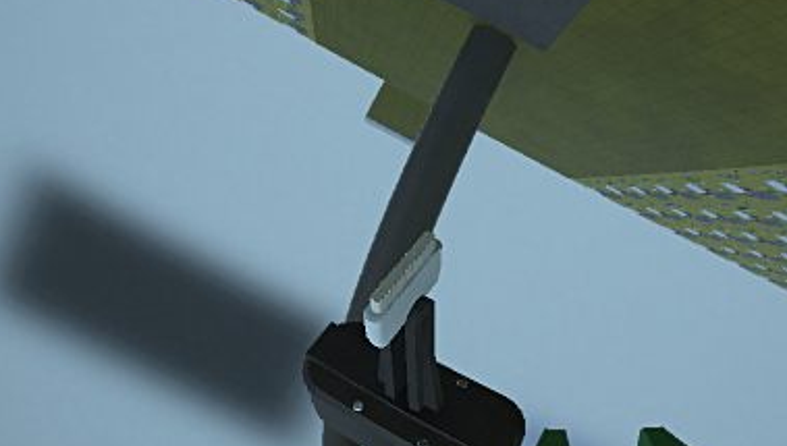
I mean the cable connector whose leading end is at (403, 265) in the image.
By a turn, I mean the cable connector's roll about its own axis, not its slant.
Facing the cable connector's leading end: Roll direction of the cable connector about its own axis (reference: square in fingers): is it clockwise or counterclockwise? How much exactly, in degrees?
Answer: Clockwise, 2°
